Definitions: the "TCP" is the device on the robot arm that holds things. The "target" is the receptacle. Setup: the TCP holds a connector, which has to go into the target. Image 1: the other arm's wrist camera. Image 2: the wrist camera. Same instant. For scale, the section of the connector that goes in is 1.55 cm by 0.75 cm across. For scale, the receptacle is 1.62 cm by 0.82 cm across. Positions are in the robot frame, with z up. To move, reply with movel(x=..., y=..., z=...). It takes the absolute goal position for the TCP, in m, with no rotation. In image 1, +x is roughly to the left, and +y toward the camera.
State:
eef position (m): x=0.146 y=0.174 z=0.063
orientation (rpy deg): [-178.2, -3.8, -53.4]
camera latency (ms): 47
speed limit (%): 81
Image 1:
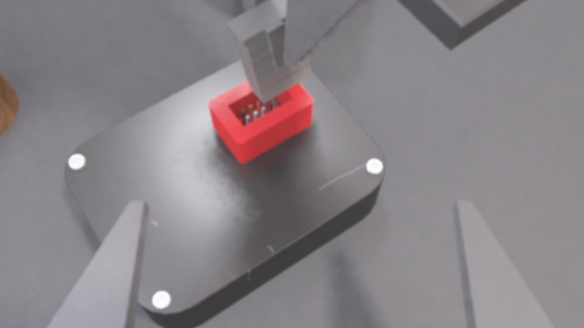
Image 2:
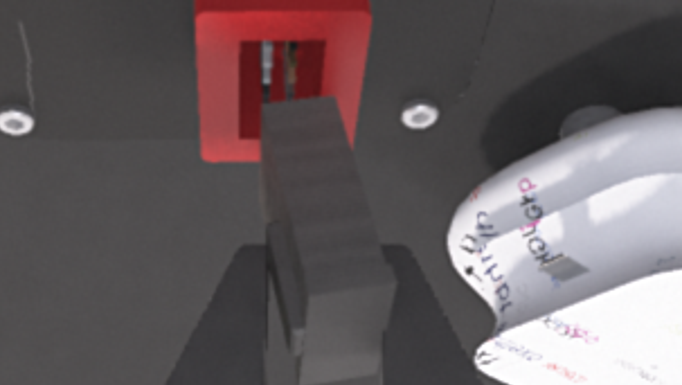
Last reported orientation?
[-178.2, -3.8, -53.4]

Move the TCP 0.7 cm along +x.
movel(x=0.153, y=0.174, z=0.063)

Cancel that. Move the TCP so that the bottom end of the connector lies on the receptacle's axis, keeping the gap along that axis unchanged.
movel(x=0.152, y=0.180, z=0.063)
